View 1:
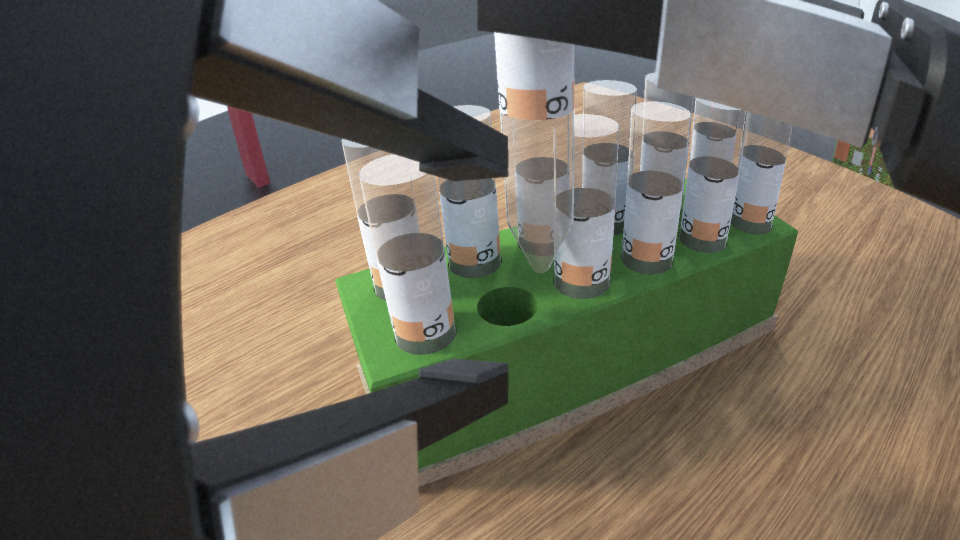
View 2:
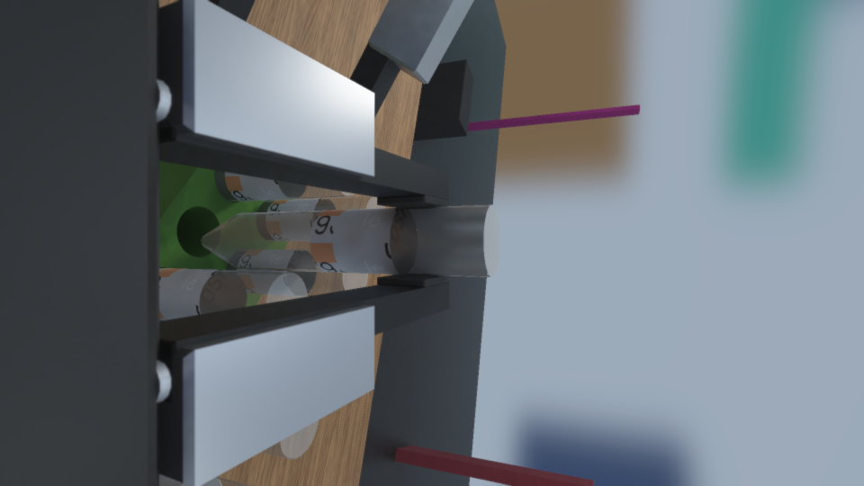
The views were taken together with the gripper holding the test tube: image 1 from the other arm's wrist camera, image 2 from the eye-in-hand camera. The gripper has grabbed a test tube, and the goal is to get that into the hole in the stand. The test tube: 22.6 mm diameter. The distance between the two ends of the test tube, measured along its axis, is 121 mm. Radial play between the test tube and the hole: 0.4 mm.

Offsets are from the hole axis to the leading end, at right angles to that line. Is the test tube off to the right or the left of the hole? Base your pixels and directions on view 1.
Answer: It's off to the right.
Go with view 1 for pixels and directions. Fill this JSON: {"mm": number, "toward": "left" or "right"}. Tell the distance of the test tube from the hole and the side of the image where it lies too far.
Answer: {"mm": 12.9, "toward": "right"}
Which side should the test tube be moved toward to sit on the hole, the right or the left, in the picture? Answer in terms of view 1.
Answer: left
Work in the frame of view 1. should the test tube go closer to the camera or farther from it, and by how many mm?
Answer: farther from the camera, 2.0 mm
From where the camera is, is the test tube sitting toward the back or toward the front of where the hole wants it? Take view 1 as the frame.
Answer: front
